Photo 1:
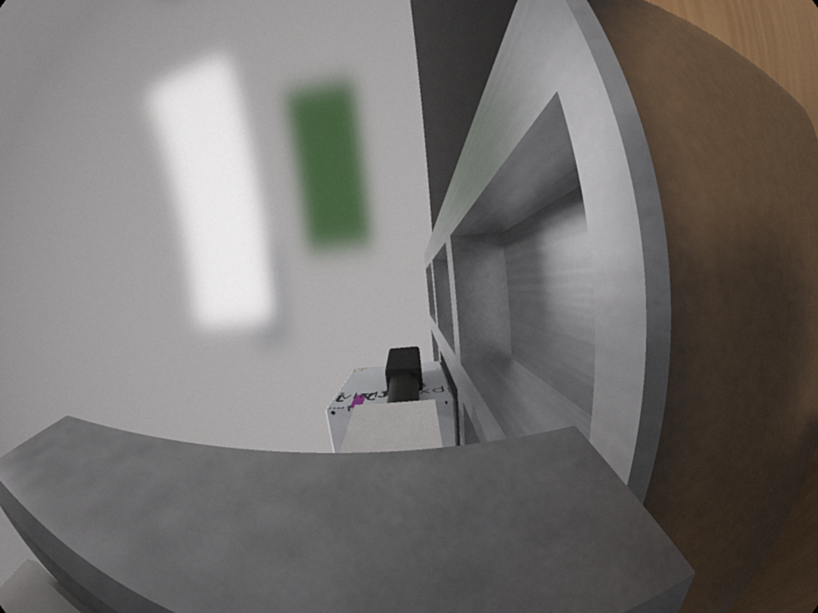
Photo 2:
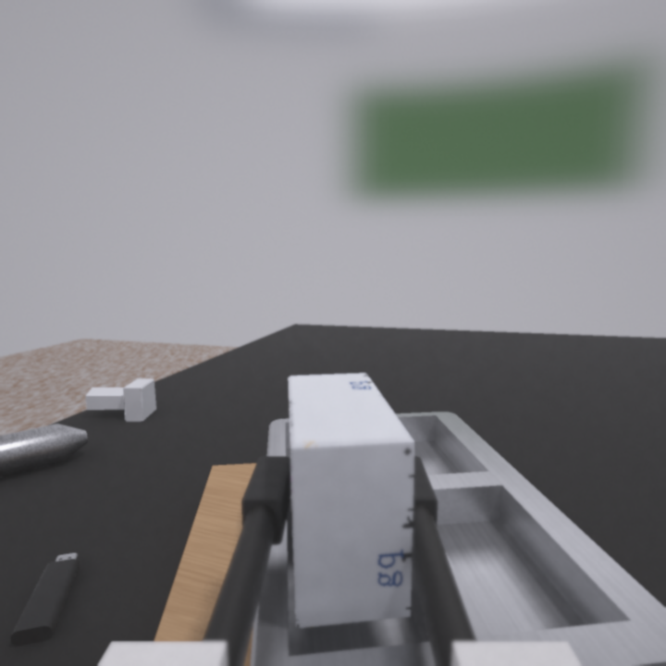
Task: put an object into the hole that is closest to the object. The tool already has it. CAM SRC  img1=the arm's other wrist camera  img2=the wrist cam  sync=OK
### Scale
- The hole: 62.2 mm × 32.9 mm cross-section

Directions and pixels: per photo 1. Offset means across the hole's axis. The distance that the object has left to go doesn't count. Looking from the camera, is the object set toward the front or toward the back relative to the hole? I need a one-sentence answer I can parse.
It is set toward the back.
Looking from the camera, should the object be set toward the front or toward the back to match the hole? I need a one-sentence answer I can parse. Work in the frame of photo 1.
It should be set toward the front.
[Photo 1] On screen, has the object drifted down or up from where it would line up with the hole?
Down
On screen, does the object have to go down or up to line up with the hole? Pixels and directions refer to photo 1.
Up
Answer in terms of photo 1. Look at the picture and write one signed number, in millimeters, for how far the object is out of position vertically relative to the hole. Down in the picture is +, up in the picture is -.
+0.9 mm
